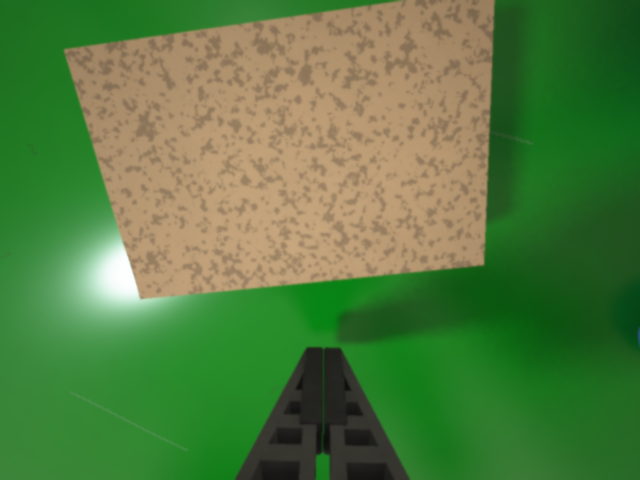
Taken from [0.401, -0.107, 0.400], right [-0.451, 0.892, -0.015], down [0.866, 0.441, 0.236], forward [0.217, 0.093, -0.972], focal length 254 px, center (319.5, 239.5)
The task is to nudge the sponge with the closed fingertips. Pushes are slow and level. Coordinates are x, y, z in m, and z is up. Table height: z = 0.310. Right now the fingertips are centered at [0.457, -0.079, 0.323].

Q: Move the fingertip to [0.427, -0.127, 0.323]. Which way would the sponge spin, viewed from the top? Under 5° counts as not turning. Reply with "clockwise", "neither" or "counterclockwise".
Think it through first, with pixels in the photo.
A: The push goes from [323, 361] to [227, 223].
In the photo, it goes mostly up.
The center of mass is at [297, 168].
The push's line passes left of the center of mass.
Pushing up, left of the center of mass, turns it clockwise.
Answer: clockwise
